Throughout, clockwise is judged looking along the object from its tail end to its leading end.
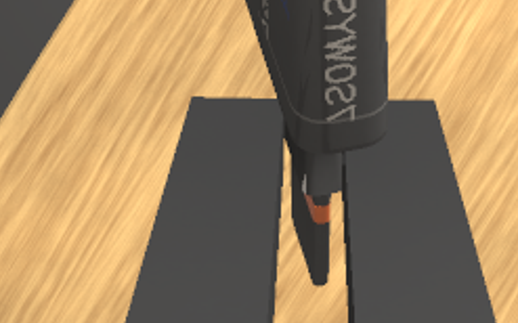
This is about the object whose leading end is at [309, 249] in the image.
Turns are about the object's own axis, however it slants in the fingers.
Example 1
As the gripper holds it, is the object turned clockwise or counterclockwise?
Counterclockwise
